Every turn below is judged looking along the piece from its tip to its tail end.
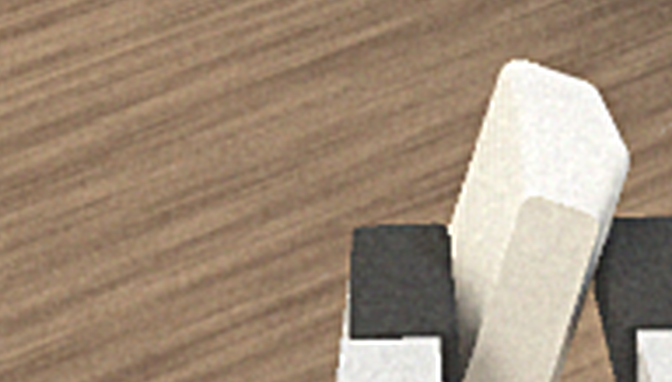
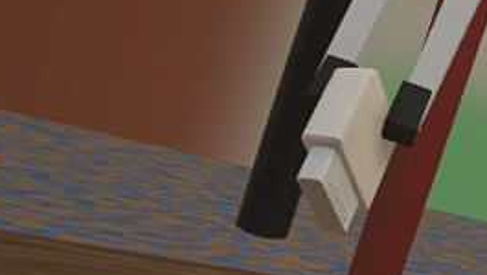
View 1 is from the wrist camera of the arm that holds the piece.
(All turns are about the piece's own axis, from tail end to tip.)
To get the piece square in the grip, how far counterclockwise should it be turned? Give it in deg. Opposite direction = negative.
-20.7
